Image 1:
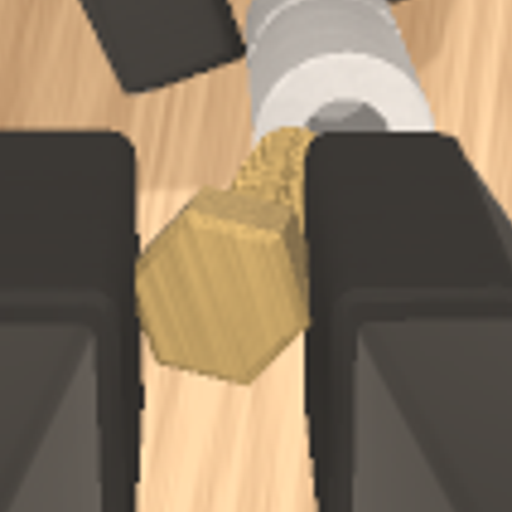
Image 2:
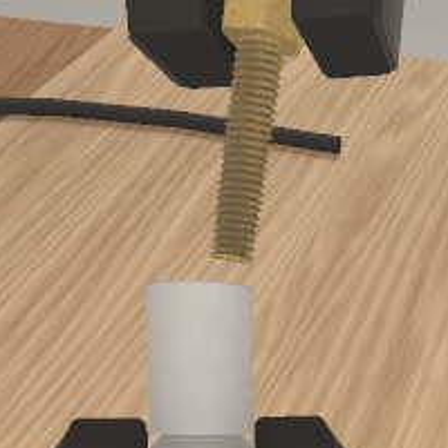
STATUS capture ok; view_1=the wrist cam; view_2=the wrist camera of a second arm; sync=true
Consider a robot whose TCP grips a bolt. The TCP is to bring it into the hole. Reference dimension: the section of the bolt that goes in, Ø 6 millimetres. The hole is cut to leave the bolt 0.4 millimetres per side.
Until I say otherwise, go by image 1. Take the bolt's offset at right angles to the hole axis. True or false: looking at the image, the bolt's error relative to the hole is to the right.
False
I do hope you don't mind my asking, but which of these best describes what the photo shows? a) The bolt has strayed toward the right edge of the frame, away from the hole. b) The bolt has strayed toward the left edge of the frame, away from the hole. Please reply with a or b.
b
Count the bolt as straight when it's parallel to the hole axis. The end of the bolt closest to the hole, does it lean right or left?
It leans right.
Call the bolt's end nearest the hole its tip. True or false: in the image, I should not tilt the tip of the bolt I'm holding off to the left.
False
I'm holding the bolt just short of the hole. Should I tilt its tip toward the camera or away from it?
Toward the camera.
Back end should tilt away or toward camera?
away
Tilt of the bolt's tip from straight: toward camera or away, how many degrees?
Away, 5°
